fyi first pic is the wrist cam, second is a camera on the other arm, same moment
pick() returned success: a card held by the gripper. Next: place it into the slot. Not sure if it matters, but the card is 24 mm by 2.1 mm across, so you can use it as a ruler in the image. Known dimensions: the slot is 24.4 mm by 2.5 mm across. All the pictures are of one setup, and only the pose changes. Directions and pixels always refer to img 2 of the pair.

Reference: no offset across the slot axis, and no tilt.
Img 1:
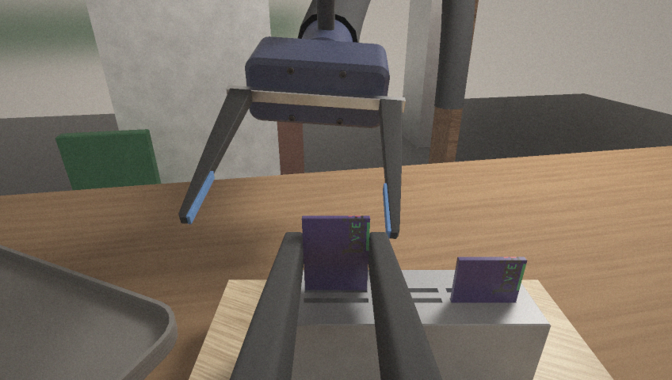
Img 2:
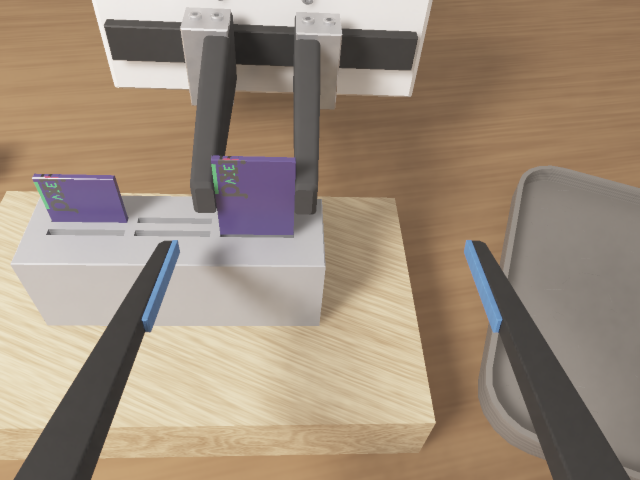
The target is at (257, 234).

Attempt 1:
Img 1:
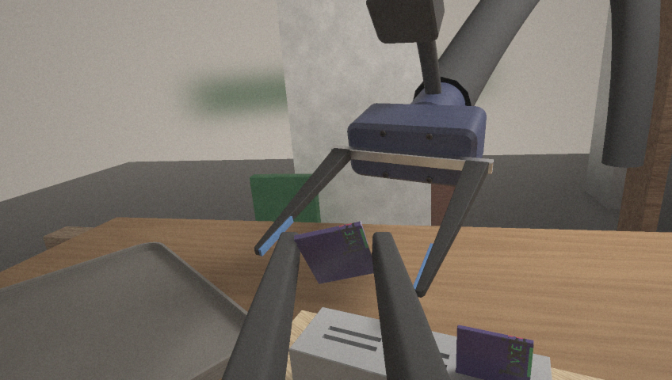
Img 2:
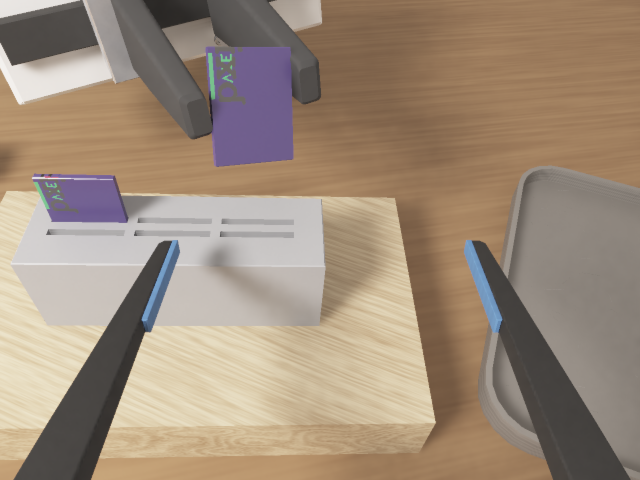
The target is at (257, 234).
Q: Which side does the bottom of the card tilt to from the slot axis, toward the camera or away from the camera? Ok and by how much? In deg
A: toward, 31 degrees
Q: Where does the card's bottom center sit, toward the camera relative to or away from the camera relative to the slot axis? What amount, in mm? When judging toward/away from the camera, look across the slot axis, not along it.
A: away, 2 mm
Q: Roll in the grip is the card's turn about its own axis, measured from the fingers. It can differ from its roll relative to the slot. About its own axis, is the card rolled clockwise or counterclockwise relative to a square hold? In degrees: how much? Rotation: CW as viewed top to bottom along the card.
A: counterclockwise, 5 degrees
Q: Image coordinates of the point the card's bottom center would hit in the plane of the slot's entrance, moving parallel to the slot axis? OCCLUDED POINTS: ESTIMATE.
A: (257, 229)

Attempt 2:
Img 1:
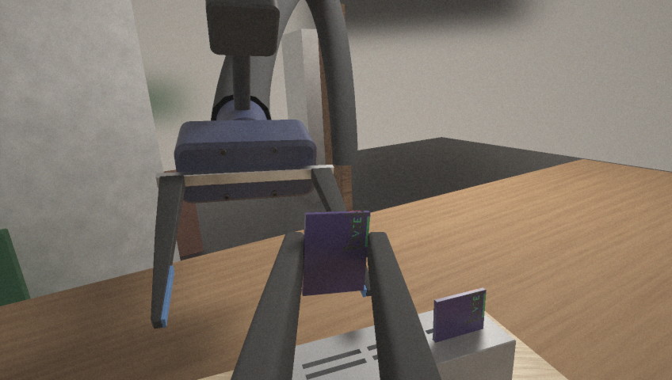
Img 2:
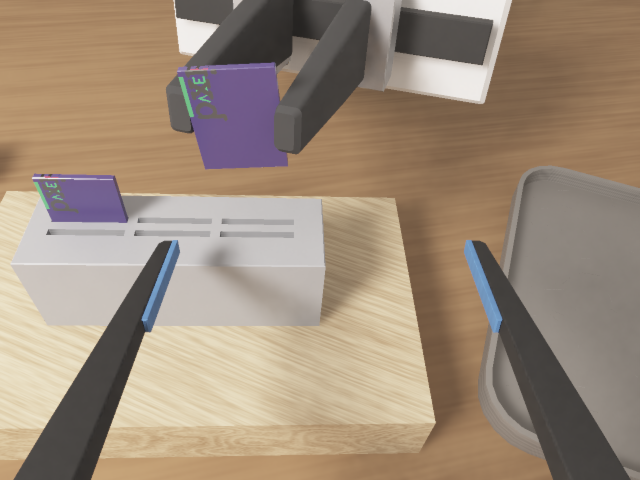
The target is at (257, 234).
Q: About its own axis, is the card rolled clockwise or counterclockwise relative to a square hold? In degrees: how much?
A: counterclockwise, 16 degrees
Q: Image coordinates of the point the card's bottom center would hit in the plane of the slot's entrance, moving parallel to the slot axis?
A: (250, 234)

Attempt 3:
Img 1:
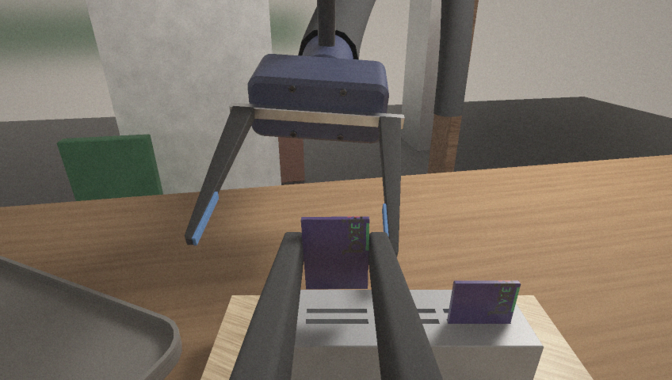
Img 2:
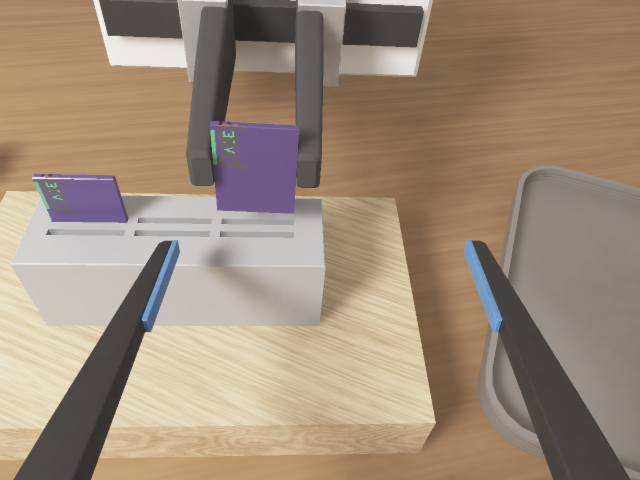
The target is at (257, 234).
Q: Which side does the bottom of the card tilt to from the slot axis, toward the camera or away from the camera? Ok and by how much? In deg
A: toward, 2 degrees
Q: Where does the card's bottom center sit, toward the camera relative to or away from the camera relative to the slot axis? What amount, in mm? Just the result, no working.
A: 0 mm
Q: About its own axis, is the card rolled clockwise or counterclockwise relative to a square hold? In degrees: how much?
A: clockwise, 1 degree
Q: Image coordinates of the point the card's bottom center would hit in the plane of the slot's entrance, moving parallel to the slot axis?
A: (257, 234)
